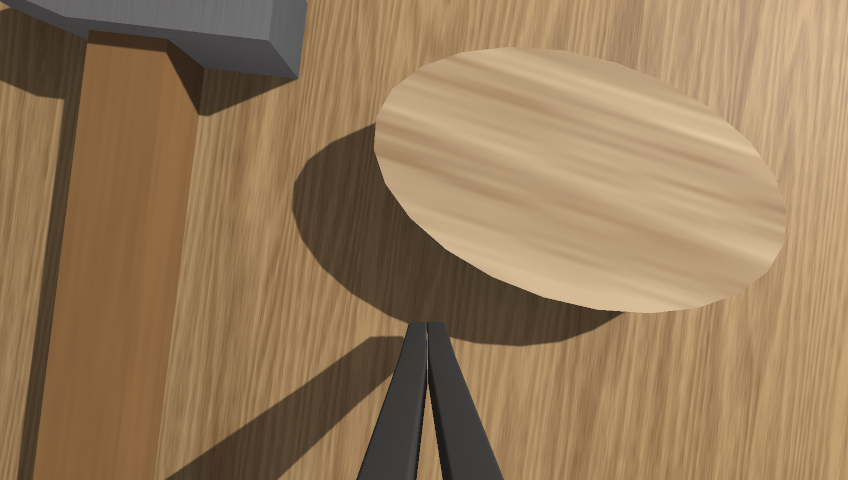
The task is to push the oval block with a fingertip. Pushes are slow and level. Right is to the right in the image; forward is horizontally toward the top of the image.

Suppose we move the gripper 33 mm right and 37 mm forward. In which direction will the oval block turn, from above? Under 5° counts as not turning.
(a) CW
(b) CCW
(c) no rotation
c

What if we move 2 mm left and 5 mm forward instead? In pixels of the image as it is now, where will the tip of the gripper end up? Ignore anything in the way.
(420, 319)

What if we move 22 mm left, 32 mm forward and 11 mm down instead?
(364, 237)
